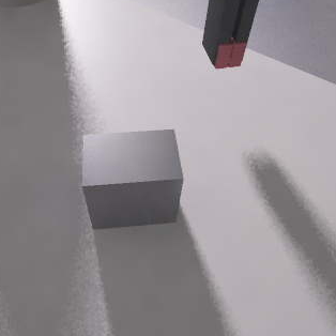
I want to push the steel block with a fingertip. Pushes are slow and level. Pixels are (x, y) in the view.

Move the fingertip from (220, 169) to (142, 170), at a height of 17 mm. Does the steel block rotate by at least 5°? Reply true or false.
true
